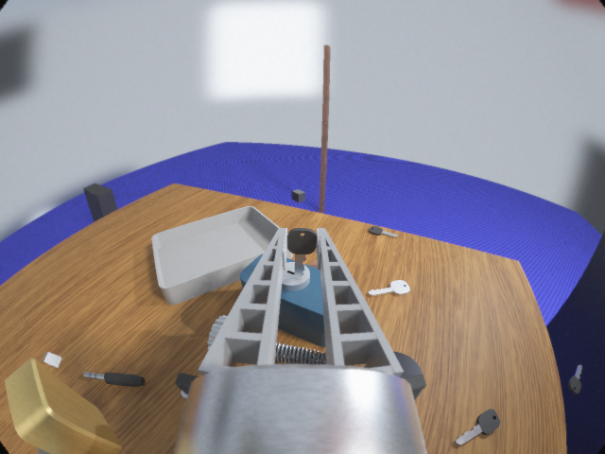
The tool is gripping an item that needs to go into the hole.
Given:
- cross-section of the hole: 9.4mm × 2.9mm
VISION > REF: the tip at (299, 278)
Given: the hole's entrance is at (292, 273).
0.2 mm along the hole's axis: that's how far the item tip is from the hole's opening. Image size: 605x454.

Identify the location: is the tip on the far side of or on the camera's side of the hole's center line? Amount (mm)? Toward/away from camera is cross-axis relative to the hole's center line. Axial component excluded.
6.6 mm to the camera's side
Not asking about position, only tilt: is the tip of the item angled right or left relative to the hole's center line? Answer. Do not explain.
Left
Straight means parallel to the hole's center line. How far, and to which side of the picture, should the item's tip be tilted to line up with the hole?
2° to the right
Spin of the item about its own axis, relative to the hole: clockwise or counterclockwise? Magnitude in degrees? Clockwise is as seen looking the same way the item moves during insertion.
Can't tell exactly from this view: probably between 13 degrees counterclockwise and 46 degrees counterclockwise. I'd look again from closer, or from another side.
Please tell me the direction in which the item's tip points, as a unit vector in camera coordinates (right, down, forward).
[-0.05, 0.85, 0.52]
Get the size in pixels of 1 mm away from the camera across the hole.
0.8
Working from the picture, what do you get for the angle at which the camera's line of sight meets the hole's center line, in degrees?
49
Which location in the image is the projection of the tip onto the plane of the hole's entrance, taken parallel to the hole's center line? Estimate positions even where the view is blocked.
(299, 278)
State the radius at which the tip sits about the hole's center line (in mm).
9.0
